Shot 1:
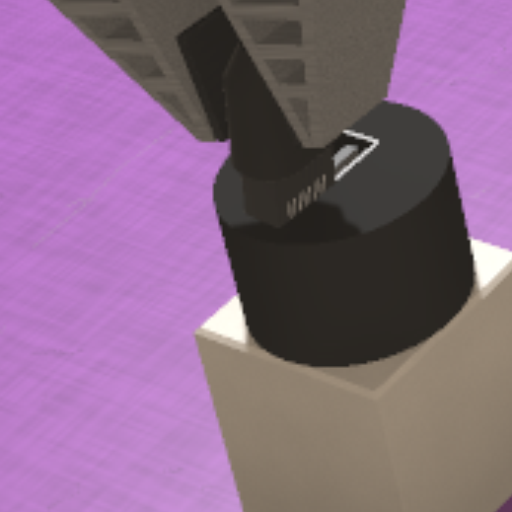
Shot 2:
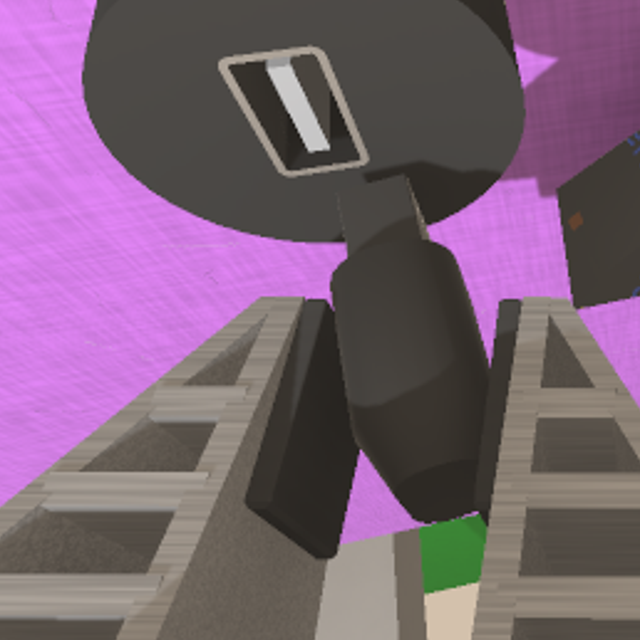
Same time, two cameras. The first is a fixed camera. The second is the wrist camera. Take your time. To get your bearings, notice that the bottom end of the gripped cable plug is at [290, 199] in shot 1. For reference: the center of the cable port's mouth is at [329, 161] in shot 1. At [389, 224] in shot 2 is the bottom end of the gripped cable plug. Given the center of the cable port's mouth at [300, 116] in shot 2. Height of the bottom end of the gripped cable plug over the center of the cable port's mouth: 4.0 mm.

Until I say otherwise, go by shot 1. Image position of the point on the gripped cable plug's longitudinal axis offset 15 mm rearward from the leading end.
[285, 131]

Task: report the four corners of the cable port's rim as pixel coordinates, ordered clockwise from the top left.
[283, 180], [340, 131], [375, 142], [318, 191]

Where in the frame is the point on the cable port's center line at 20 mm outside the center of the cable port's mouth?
[308, 72]

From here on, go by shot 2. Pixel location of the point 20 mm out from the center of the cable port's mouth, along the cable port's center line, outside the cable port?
[299, 271]

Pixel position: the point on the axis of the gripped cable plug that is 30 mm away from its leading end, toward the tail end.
[438, 441]

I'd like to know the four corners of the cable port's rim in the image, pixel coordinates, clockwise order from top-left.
[226, 64], [315, 52], [362, 160], [287, 171]

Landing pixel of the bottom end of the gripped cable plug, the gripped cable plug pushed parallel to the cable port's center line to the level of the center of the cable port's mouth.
[388, 198]

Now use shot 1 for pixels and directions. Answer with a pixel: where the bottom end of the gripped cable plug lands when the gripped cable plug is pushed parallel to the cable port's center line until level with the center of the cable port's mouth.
[295, 217]

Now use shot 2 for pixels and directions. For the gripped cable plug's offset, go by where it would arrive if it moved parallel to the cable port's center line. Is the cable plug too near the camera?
No

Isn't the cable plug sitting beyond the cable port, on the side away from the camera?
Yes

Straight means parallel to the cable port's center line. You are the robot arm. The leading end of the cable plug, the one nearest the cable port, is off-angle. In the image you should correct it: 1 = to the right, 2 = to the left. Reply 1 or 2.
1

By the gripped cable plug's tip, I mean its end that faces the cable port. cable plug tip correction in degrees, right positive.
6

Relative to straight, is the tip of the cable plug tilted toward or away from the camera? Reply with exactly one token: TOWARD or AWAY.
AWAY

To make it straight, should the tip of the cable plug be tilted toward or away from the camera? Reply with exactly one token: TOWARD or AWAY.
TOWARD

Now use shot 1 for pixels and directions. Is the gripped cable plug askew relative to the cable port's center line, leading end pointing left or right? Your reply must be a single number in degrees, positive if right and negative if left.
-7

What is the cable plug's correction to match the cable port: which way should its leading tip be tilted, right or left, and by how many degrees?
Right, 7 degrees

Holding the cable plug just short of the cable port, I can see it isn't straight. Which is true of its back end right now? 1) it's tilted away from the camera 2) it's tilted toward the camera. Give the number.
2

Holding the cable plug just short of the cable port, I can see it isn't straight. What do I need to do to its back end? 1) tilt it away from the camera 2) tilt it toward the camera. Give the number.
1

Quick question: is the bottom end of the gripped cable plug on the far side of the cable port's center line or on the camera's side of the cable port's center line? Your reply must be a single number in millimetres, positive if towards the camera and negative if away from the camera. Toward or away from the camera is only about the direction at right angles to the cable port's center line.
14

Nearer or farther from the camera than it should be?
nearer
